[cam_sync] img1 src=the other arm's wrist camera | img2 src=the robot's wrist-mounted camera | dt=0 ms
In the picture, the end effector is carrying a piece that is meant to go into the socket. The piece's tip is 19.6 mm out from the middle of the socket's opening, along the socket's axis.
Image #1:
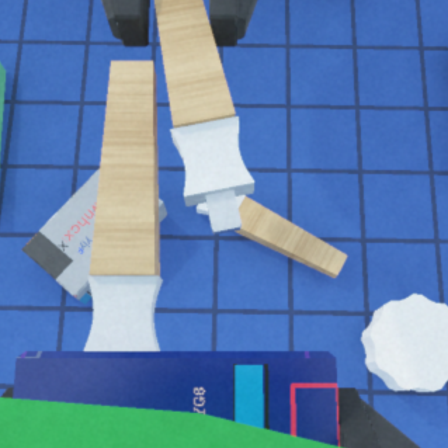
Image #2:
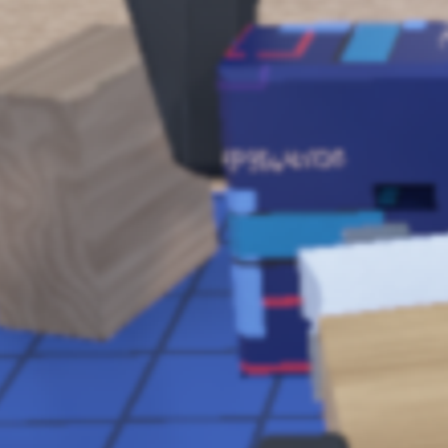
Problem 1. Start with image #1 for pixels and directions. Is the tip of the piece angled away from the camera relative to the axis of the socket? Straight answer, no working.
No

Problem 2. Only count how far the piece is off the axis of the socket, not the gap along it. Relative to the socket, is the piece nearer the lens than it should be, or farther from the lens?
Nearer

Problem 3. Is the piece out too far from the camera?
No

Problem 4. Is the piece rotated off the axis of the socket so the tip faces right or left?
Right

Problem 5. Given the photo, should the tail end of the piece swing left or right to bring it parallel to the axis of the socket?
Right
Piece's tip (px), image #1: [227, 230]
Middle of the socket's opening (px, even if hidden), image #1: [226, 353]
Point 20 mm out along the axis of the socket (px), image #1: [227, 234]
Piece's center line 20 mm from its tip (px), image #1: [204, 123]
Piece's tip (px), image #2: [374, 236]
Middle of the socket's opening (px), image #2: [405, 197]
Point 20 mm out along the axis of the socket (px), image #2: [378, 287]
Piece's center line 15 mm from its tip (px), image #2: [395, 328]
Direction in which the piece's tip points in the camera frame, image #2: [-0.22, -0.29, 0.93]
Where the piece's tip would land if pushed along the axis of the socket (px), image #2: [401, 154]
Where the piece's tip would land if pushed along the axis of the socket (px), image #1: [227, 352]
